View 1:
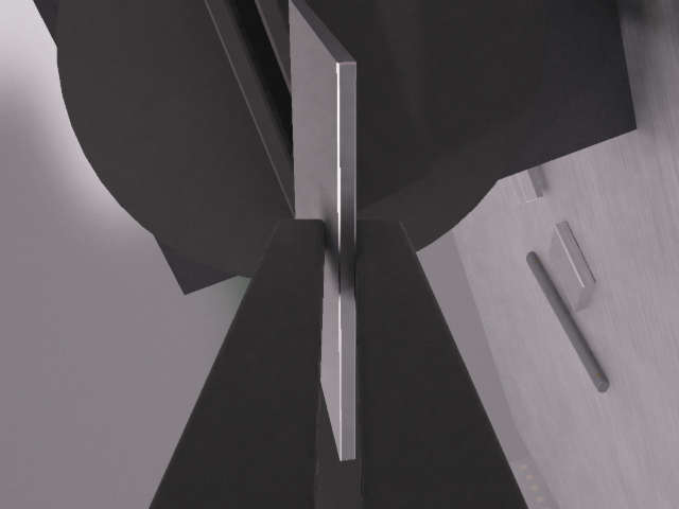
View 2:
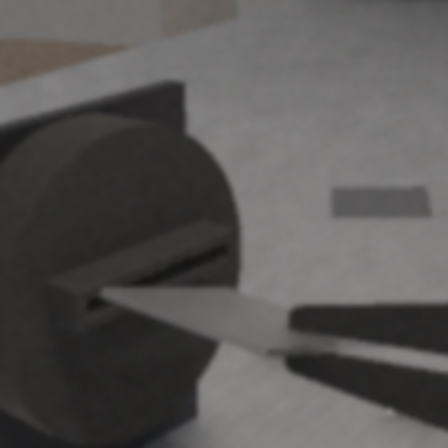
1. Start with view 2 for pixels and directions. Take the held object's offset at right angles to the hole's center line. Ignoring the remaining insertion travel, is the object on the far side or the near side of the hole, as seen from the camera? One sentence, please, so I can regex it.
It is on the near side.
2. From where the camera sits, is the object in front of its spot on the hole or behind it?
in front
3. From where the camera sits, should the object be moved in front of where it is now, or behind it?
behind
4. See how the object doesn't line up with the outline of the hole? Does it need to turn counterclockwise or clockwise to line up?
counterclockwise
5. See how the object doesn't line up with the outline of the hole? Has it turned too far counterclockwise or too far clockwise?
clockwise
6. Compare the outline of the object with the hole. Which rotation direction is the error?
Clockwise
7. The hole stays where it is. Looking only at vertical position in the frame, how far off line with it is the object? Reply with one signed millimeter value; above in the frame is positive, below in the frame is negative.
-3.2 mm
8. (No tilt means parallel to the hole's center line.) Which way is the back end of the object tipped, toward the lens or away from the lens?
Away from the lens
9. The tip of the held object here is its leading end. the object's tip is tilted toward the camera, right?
yes
